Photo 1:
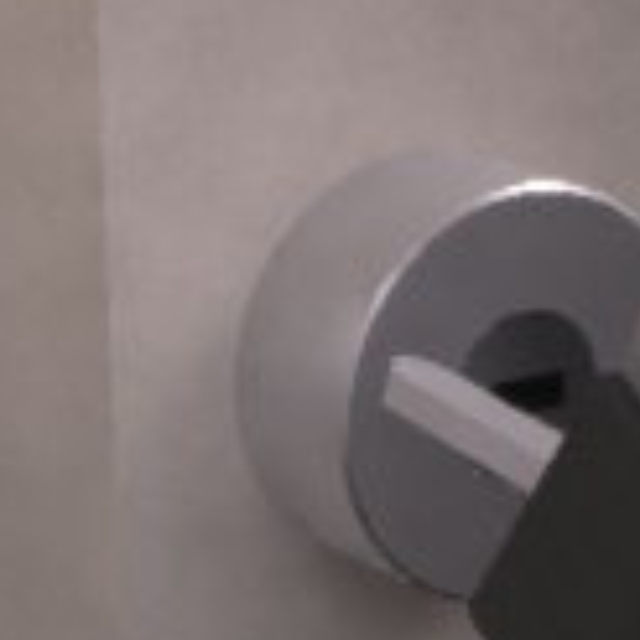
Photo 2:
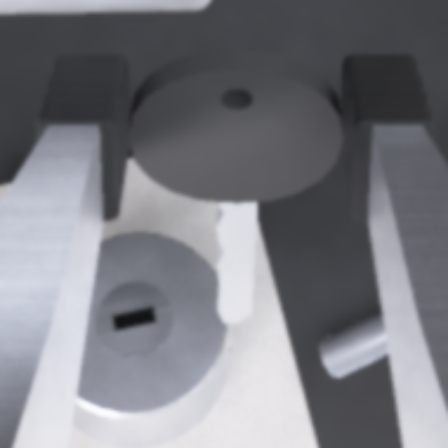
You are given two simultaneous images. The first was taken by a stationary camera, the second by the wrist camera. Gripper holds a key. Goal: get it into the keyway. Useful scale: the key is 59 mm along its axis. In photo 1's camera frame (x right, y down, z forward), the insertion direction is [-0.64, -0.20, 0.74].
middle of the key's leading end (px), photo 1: (402, 374)
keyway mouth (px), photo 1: (525, 395)
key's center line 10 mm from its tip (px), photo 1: (486, 424)
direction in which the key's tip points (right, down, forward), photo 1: [-0.60, -0.29, 0.74]
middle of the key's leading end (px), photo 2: (230, 316)
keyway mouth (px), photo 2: (134, 318)
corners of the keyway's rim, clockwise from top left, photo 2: (112, 315), (153, 306), (156, 322), (114, 331)
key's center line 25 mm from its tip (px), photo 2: (233, 220)
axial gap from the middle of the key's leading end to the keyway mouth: 6.1 mm
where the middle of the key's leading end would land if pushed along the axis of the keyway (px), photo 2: (231, 333)
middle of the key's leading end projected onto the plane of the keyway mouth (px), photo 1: (349, 353)
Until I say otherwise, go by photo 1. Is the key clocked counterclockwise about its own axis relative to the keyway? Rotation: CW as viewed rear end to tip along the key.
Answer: no
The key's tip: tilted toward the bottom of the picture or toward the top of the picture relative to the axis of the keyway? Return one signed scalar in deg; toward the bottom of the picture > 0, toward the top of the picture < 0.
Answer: -6
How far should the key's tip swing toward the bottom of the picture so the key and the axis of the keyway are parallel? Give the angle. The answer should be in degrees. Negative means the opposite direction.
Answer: 6
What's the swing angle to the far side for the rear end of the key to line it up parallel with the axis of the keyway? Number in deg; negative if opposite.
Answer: 0
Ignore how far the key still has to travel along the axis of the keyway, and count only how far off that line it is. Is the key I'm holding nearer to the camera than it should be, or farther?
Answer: It's nearer than it should be.
